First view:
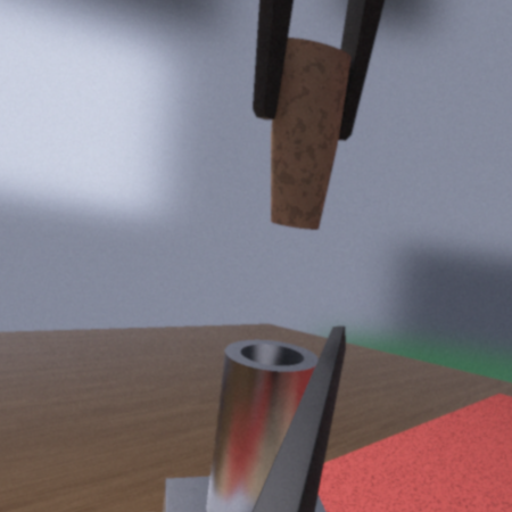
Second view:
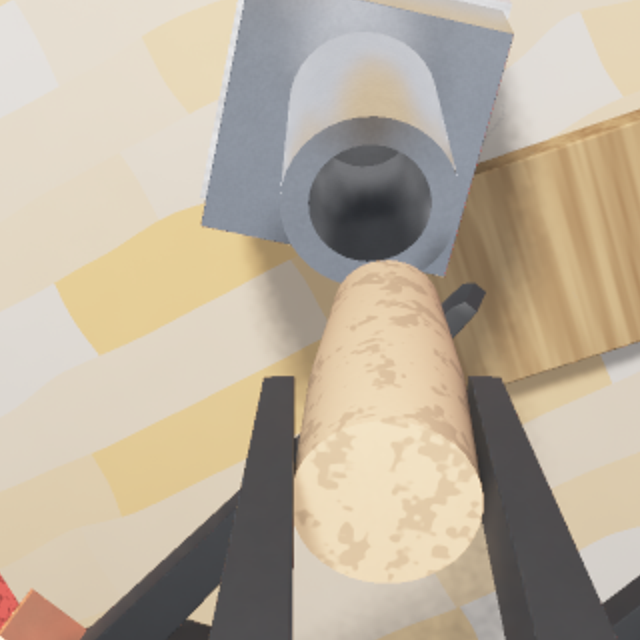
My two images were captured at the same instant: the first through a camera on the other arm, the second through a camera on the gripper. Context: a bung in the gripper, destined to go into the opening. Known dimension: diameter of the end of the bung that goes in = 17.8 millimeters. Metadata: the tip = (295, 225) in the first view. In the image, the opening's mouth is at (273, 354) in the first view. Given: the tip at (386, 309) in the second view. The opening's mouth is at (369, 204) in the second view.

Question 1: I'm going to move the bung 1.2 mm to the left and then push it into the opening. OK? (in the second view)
No. Swing the bung's tail end 2.0° to the right, pivoting on its tip. Then make that move, and guide it straight in.
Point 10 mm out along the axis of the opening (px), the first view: (277, 322)
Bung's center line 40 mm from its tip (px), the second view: (386, 476)
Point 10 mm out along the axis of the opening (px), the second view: (371, 228)
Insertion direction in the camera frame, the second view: [0.02, -0.47, 0.88]
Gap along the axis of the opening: 38.9 mm
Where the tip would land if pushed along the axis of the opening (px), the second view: (377, 203)
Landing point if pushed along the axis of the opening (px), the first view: (276, 354)
